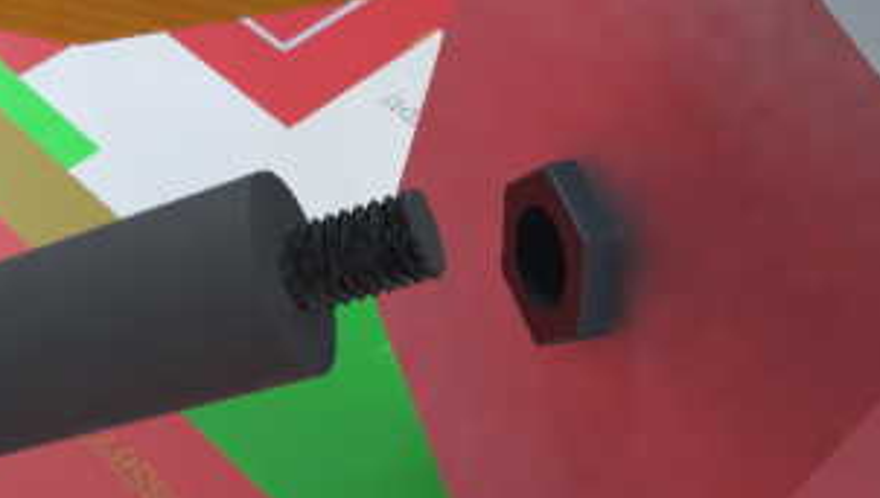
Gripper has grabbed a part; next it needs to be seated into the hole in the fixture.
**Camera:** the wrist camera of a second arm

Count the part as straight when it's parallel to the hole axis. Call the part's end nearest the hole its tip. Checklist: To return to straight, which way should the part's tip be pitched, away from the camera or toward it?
The tip should be pitched 33.3° away from the camera.
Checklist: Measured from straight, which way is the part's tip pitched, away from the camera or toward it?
The tip is pitched 33.3° toward the camera.
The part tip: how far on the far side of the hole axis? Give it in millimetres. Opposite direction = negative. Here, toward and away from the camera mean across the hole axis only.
-6
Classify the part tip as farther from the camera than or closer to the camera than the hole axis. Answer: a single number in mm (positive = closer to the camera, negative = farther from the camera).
+6
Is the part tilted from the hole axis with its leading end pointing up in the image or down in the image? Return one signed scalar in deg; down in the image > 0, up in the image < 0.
-8.2
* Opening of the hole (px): x=539, y=258
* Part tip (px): x=429, y=231
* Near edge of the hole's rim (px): x=565, y=255
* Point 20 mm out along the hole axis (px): x=360, y=283
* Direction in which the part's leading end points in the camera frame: [0.86, -0.27, -0.44]
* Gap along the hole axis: 14 mm
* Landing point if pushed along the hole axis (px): x=560, y=213
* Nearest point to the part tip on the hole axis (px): x=414, y=276
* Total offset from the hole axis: 8 mm
